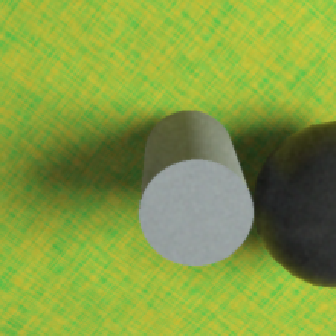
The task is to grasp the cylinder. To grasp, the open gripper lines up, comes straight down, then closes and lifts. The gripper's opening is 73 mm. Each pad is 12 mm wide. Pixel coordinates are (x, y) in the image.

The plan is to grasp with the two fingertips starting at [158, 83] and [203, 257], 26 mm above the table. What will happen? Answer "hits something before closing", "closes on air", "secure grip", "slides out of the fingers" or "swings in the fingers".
secure grip
